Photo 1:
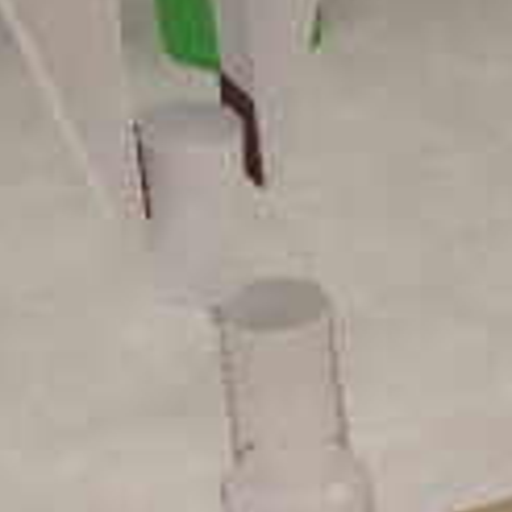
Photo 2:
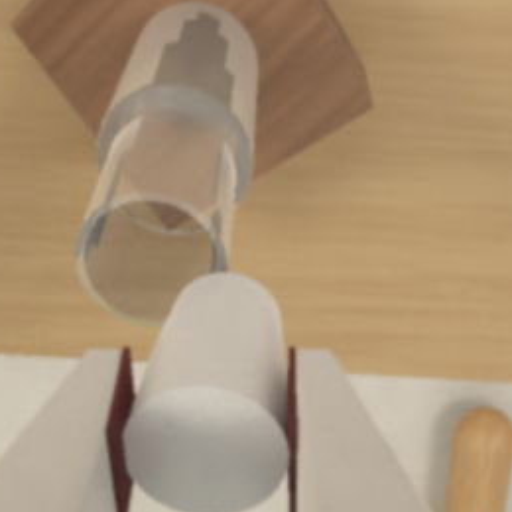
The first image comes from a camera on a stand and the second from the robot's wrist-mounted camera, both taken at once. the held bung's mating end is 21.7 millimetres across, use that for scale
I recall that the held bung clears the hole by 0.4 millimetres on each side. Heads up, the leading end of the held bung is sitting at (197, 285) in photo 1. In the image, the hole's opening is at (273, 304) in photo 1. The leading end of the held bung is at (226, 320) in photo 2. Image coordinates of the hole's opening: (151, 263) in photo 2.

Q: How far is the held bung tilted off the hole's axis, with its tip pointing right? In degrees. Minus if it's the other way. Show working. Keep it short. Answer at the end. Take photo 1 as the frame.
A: Tip at (197, 285)
30 mm back along its center line: (185, 152)
If it were straight, that would be at (179, 152)
The difference has a component of 6.6 px right
At about 5.16 px/mm, that's 6.6 / 5.16 = 1.3 mm
Its rear end leans asin(1.3 / 30) = 2° that way, so its tip points left
Final answer: -2
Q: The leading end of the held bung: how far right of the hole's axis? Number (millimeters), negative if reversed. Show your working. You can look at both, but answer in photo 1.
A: Tip at (197, 285), hole at (273, 304)
Gap along the axis ≈ 3.8 mm
Pushed straight in, it lands at (200, 302)
Its miss has a component of 72.2 px left
Scale that way ≈ 4.99 px/mm
Offset = 72.2 / 4.99 = 14.5 mm
Final answer: -14.5
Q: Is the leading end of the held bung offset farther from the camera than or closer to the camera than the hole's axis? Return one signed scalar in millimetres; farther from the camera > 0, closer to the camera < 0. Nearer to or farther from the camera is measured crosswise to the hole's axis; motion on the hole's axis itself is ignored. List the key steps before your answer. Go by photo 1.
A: Photo 1: tip at (197, 285), hole at (273, 304)
Photo 2: tip at (226, 320), hole at (151, 263)
Let g be the gap along the axis, d the offset away from photo 1's camera, and s the offset to the right in photo 1
s ≈ -14.5 mm
In photo 1 it looks 5.5 mm out along the axis: 0.88 g + 0.47 d + 0.01 s = 5.5
In photo 2 it looks 6.2 mm out along the axis: 0.49 g + 0.87 d - 0.02 s = 6.2
Solving: g = 4.0 mm, d = 4.5 mm
Final answer: 4.5
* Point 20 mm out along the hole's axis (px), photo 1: (262, 217)
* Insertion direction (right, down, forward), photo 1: [0.02, 0.84, 0.55]
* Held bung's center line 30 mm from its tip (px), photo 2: (209, 429)
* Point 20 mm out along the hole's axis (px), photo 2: (136, 328)
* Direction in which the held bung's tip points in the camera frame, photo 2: [0.05, -0.59, 0.80]
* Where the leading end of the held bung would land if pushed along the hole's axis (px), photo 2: (227, 308)
